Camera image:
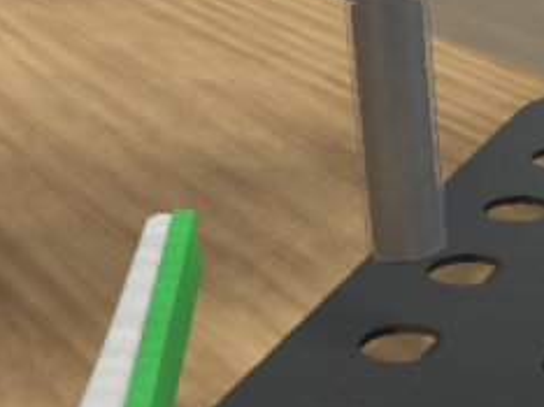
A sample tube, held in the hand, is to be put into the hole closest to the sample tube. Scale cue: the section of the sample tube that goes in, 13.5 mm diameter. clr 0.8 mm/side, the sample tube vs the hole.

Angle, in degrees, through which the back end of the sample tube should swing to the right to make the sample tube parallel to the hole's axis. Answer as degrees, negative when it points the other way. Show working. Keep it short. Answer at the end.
Tip at [407, 250]
30 mm back along its center line: [392, 79]
If it were straight, that would be at [397, 79]
The difference has a component of 5.2 px to the left
At about 6.18 px/mm, that's 5.2 / 6.18 = 0.8 mm
Its back end leans asin(0.8 / 30) = 2° that way, so its tip points to the right
Final answer: 2
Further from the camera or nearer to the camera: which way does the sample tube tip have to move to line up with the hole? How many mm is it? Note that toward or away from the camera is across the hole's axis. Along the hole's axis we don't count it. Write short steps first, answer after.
Tip at [407, 250], hole at [402, 342]
Gap along the axis ≈ 18.5 mm
Pushed straight in, it lands at [412, 349]
Its miss has a component of 7.4 px nearer to the camera
Scale that way ≈ 2.49 px/mm
Offset = 7.4 / 2.49 = 3.0 mm
Final answer: Further, 3.0 mm
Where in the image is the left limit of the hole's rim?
[358, 344]
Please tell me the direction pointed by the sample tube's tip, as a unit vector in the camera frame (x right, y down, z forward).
[0.06, 0.92, 0.38]
